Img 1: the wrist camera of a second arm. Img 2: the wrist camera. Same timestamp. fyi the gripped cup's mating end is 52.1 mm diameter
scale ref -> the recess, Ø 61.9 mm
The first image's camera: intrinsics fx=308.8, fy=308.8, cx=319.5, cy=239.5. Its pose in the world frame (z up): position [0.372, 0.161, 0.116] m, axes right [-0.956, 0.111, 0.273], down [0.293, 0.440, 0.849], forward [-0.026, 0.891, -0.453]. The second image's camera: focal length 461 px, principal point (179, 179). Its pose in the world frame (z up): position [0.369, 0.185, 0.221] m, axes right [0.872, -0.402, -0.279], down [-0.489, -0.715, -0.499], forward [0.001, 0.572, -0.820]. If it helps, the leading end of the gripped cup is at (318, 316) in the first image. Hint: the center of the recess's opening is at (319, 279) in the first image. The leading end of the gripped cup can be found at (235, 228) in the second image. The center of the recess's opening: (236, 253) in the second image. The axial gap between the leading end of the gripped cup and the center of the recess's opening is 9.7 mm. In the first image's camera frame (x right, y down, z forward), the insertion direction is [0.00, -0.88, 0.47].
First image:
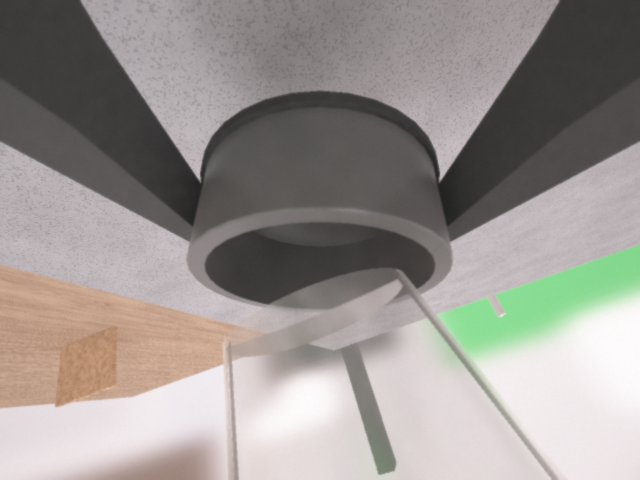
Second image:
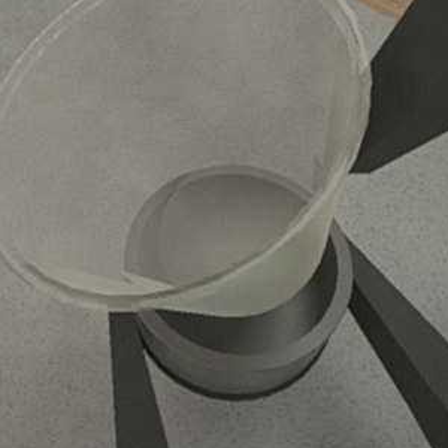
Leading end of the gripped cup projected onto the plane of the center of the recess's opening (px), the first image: (319, 283)
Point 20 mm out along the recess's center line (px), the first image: (319, 354)
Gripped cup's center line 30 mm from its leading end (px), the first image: (364, 436)
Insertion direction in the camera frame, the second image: [0.02, 0.59, 0.81]
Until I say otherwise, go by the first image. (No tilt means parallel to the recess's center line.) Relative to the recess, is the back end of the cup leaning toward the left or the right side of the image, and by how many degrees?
Toward the right side, 21 degrees
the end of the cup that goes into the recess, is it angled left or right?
left
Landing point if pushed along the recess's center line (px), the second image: (233, 243)
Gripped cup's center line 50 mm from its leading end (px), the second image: (176, 141)
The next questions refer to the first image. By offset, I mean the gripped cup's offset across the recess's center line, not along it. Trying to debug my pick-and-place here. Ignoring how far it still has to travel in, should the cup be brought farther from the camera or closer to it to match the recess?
Closer
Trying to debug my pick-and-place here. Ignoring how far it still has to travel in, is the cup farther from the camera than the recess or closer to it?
Farther
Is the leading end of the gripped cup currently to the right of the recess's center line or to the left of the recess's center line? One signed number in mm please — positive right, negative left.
-0.3
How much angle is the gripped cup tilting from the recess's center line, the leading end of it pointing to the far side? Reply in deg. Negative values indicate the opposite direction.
+1
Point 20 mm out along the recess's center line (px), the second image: (242, 219)
